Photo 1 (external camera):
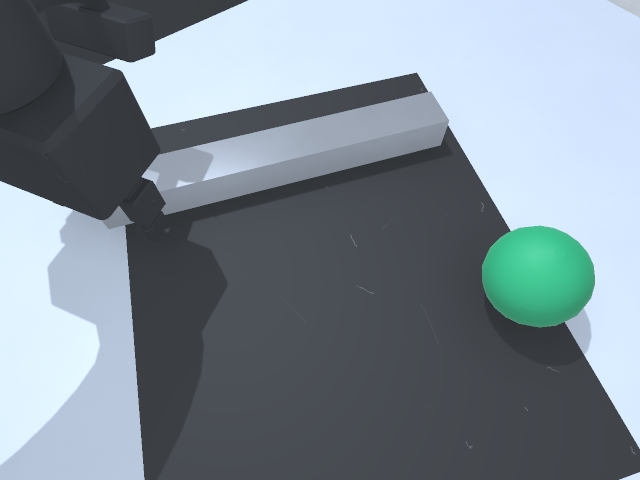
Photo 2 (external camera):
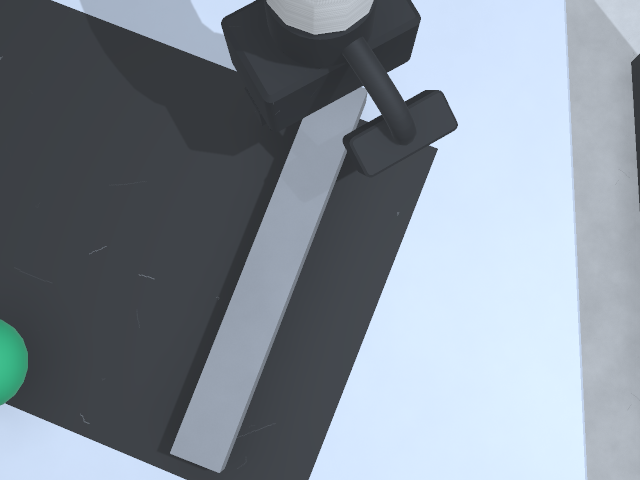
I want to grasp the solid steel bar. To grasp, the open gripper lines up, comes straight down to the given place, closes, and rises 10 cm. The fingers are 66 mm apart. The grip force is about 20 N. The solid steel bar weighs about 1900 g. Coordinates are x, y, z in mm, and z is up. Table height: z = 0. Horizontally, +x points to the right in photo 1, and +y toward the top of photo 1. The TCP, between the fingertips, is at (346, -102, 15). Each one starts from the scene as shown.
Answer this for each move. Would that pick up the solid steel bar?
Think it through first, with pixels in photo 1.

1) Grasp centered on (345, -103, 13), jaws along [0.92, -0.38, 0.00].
Open fingertips: (71, 200) and (148, 230)
Their height above the table: 13 mm
Way in: clear.
The fingers overlap it by 15 mm from their tips.
They meet a corner or a slope.
That's too steep for friction to hold.
Answer: No.

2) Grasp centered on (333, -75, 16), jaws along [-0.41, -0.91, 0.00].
Open fingertips: (70, 215) and (127, 149)
Their height above the table: 16 mm
Way in: clear.
The fingers overlap it by 12 mm from their tips.
They meet a corner or a slope.
That's too steep for friction to hold.
Answer: No.
